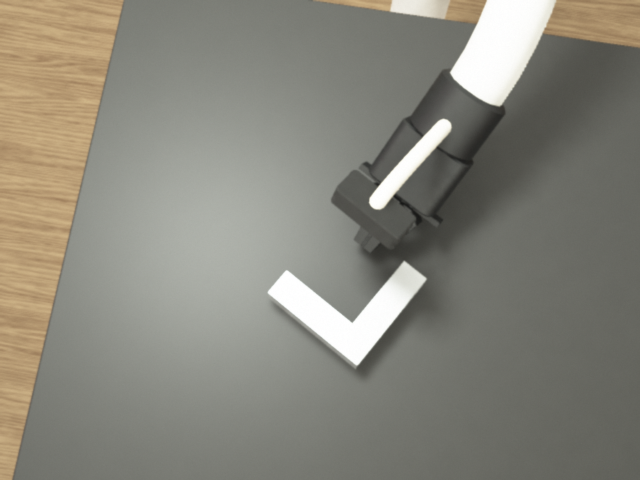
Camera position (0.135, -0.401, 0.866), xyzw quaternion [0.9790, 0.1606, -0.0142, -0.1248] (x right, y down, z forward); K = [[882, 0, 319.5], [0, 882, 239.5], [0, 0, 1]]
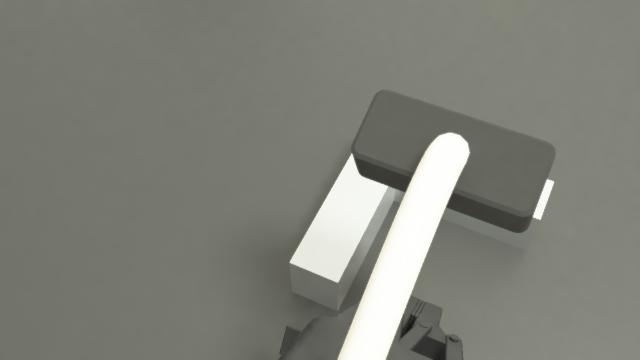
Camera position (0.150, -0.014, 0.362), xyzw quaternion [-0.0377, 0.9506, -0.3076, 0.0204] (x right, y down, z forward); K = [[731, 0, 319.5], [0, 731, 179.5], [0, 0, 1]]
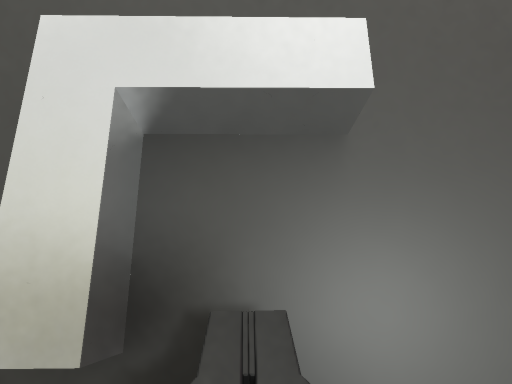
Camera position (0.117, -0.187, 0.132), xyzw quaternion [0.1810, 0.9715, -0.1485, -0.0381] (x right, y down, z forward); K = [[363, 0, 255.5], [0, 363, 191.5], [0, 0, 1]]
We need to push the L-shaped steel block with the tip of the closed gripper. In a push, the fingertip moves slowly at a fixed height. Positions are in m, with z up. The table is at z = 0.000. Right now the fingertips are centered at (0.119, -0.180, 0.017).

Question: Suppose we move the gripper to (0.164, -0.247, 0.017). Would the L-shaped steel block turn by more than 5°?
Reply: Yes.

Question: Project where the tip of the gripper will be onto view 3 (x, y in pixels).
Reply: (51, 182)

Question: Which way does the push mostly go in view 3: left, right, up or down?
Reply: left

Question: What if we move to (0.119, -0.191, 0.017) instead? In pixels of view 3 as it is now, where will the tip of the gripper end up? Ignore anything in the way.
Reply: (236, 296)

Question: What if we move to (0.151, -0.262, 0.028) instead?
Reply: (63, 114)

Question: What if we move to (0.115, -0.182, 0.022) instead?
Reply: (258, 319)
